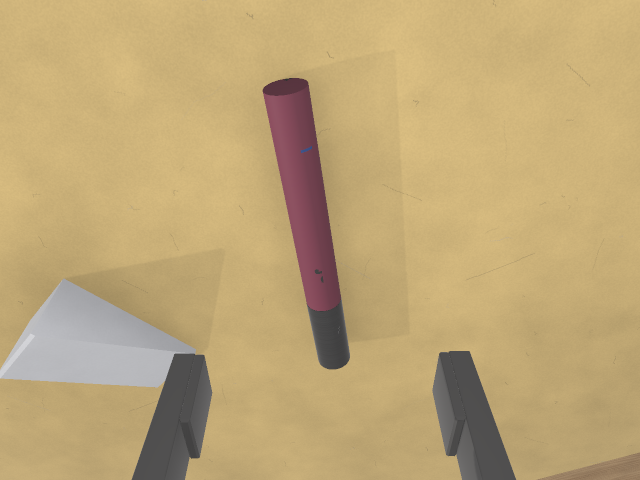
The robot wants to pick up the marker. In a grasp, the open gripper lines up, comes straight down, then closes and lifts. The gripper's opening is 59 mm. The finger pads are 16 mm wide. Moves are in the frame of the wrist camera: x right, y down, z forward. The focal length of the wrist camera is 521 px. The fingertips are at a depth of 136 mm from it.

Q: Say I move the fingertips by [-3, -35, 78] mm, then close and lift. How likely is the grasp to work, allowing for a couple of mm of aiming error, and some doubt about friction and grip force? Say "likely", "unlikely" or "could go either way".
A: could go either way

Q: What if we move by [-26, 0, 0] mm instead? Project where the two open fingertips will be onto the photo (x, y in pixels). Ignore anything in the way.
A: [107, 373] and [333, 371]

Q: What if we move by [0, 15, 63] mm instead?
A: [243, 371] and [398, 369]
